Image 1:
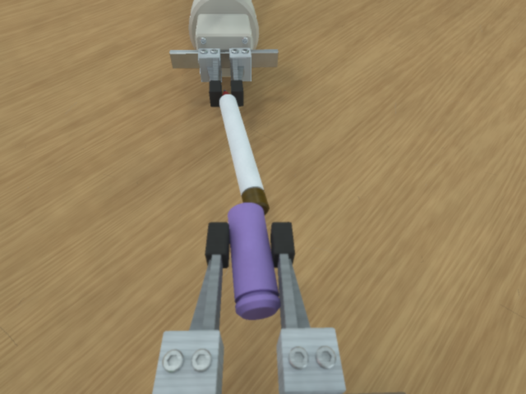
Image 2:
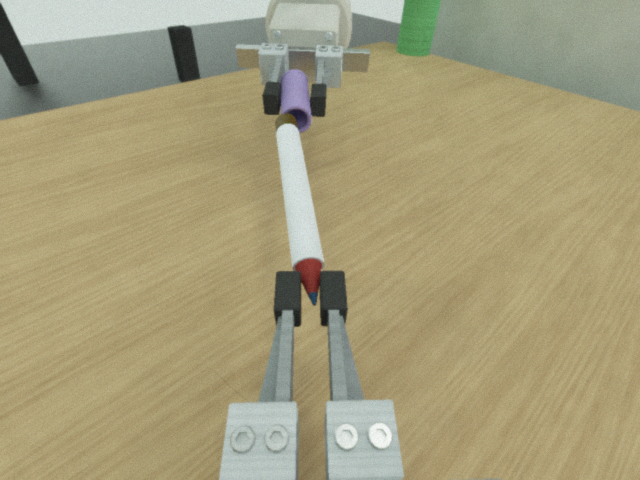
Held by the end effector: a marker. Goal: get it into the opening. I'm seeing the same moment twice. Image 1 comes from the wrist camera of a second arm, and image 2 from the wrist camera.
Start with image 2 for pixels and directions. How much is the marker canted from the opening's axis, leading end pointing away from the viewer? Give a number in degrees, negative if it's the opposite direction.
0

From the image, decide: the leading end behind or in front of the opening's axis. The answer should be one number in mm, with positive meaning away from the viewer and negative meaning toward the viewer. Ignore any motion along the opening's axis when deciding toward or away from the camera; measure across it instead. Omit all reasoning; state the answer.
+0.7

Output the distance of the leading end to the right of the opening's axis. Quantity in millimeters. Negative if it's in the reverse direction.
-5.8

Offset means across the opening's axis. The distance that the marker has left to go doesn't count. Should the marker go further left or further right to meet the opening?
right
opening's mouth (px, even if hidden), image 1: (245, 213)
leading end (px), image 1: (257, 212)
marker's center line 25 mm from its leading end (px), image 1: (247, 175)
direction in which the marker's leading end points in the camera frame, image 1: [0.22, 0.74, -0.63]
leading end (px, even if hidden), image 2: (285, 122)
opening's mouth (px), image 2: (296, 120)
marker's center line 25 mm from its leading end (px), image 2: (290, 149)
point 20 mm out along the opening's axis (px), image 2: (297, 141)
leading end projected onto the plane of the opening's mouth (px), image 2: (285, 121)
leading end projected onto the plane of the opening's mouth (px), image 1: (258, 213)

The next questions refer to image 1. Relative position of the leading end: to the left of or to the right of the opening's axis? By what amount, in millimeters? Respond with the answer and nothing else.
5.8 mm right

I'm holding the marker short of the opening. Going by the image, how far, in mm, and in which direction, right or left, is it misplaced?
5.8 mm, right
